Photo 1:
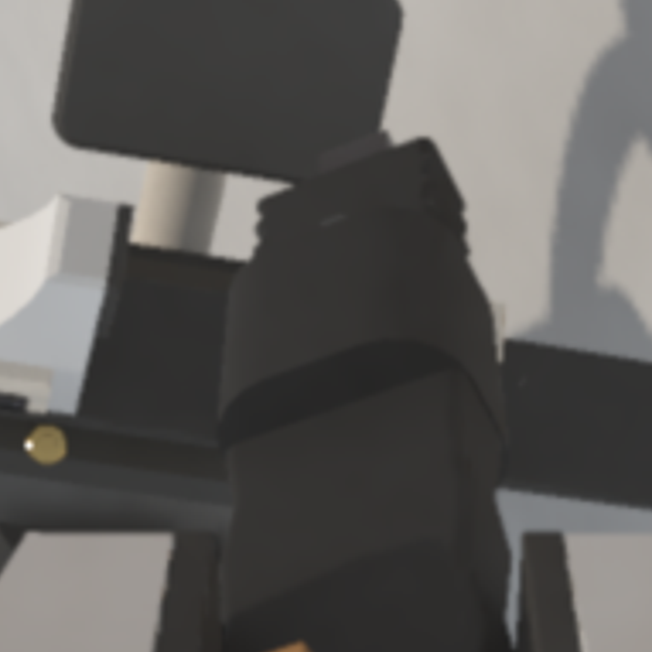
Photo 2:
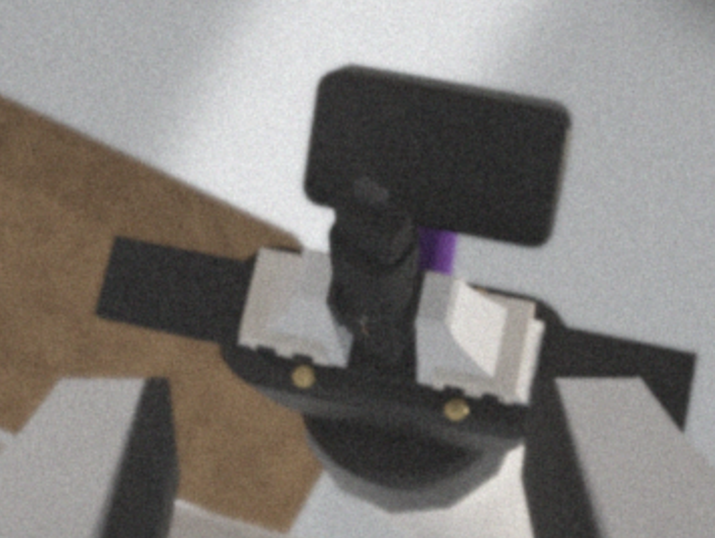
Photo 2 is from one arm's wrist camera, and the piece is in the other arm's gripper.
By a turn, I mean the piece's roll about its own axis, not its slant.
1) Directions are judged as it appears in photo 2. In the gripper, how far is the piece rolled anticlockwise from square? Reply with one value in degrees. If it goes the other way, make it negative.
-24
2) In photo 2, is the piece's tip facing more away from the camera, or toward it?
toward
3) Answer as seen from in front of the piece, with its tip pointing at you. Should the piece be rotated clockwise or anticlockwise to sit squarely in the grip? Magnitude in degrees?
24° anticlockwise
